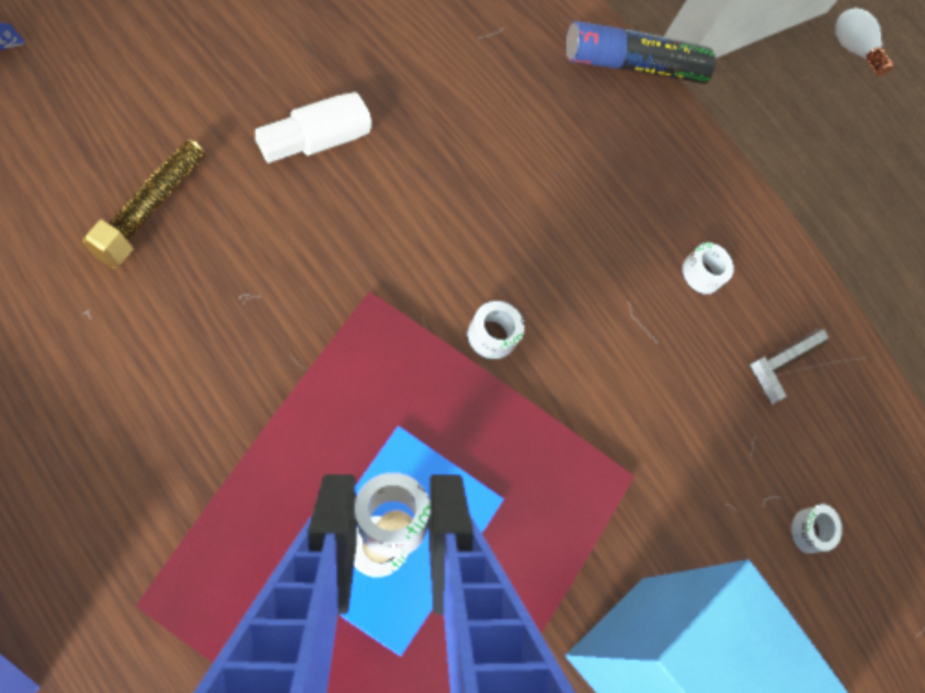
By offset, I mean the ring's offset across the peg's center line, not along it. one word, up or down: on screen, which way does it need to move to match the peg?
down
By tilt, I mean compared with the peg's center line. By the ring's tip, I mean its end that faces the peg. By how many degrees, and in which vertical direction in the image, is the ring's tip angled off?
12.3° down
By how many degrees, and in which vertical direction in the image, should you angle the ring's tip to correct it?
12.3° up
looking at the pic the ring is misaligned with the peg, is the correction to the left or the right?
to the right
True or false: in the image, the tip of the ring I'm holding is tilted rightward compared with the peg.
True
